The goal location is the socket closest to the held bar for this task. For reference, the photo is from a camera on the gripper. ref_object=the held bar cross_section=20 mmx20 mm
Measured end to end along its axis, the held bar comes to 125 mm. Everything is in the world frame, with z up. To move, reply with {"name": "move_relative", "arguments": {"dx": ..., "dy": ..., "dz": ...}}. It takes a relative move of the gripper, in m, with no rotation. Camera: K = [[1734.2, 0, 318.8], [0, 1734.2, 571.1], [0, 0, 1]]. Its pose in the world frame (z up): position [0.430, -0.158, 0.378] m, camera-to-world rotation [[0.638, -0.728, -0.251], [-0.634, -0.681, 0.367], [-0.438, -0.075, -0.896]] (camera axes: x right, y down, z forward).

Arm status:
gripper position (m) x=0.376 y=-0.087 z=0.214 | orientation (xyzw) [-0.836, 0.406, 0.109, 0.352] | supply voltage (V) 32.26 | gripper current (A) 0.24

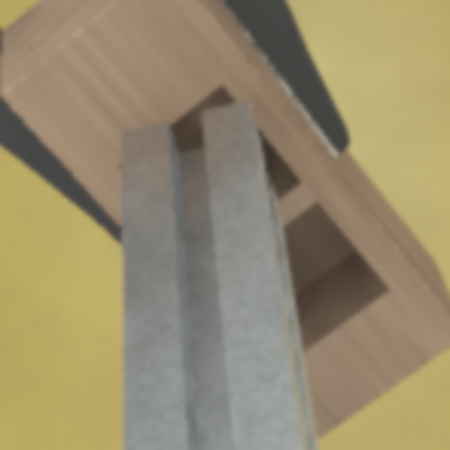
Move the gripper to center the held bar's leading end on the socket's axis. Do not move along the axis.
{"name": "move_relative", "arguments": {"dx": 0.000, "dy": -0.002, "dz": -0.002}}
